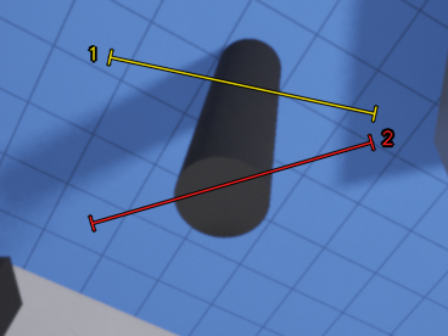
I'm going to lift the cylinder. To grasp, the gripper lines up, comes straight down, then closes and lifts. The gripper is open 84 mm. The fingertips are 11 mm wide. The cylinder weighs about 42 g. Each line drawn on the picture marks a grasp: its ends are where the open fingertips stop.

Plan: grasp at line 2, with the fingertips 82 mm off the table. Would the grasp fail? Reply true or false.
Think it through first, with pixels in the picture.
Open fingertips: [92, 223] and [371, 142]
Way in: clear.
The fingers overlap it by 11 mm from their tips.
Width at the pads: 24 mm
Once gripped, the pads press on it head-on.
Weight: about 42 g
Center of mass: [238, 120], 2 mm horizontally from the middle of where it's gripped
The pads can hold that.
Answer: false
